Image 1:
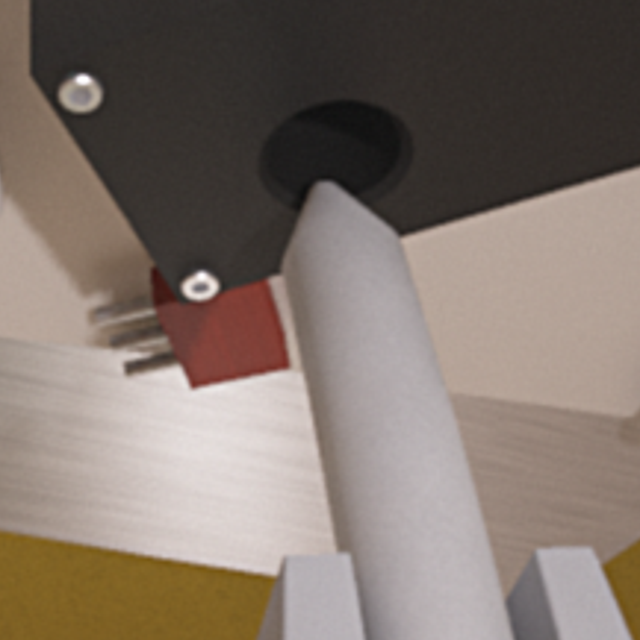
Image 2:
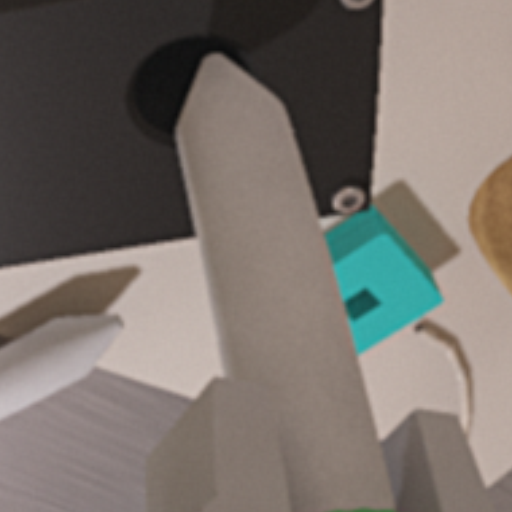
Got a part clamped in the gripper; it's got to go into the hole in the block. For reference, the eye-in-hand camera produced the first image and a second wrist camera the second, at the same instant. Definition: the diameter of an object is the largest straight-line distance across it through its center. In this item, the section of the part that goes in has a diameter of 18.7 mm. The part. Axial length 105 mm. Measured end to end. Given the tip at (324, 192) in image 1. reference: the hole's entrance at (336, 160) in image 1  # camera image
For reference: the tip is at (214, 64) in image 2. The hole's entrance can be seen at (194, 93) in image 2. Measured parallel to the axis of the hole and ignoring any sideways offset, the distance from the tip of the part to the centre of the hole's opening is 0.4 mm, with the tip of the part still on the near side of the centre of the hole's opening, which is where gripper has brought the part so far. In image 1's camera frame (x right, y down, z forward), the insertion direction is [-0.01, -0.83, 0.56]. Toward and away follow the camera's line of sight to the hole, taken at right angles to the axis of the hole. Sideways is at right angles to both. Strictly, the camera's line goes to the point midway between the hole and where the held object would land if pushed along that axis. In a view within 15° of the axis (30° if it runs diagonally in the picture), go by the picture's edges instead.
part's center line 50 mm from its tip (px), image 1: (386, 433)
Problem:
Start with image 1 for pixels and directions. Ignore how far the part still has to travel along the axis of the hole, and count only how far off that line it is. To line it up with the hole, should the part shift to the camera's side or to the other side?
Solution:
the camera's side
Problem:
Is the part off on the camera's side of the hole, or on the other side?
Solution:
the other side
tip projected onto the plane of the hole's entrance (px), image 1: (323, 191)
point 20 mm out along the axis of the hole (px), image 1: (359, 253)
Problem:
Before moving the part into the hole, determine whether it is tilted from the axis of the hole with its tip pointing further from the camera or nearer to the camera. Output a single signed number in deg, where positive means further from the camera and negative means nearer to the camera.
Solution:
5.5
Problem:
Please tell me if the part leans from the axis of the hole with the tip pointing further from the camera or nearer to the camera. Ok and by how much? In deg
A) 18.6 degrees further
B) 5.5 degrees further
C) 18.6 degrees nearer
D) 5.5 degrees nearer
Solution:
B
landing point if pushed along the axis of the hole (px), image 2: (214, 63)
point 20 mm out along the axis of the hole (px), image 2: (217, 162)
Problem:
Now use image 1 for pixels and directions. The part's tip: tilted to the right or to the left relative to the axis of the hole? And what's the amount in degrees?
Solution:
left, 1.7 degrees
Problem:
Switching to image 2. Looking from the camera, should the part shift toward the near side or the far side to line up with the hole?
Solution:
Far side
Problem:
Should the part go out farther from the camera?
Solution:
Yes
